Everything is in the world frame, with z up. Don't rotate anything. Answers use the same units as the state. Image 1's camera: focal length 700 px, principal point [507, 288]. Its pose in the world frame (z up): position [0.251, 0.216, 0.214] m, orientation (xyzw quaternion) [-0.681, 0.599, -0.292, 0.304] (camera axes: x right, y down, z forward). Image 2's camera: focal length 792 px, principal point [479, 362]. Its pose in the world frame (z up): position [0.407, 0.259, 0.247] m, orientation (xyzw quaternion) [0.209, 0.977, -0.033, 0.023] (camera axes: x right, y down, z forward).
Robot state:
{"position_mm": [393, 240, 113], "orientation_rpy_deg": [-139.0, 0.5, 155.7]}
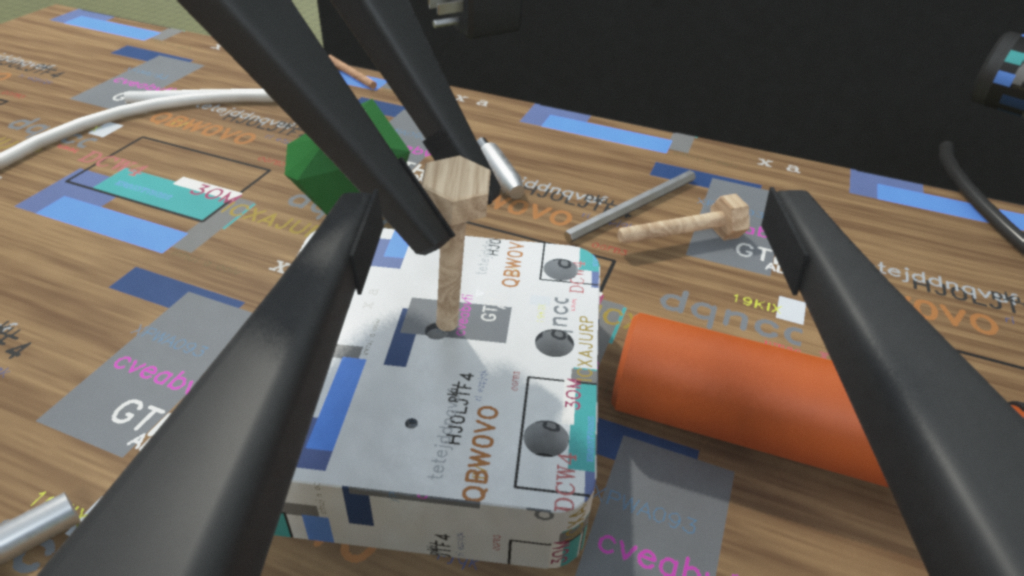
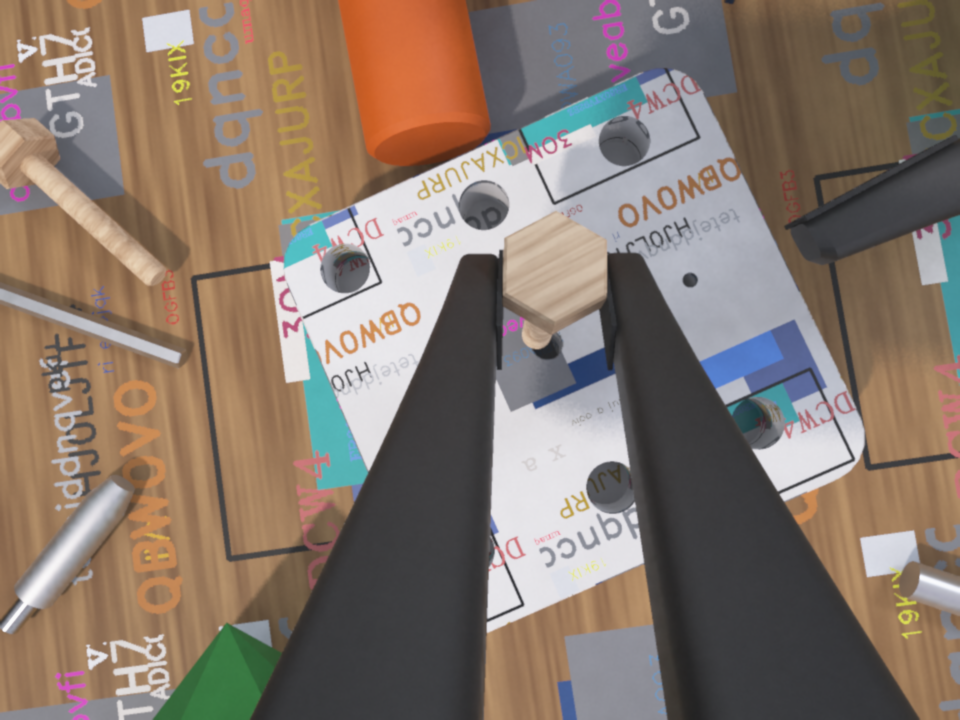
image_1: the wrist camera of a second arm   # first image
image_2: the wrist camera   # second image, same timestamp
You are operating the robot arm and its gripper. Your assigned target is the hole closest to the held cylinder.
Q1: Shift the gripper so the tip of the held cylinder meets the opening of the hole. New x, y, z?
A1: [392, 243, 112]

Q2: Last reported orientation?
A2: [-139.0, 0.5, 155.7]
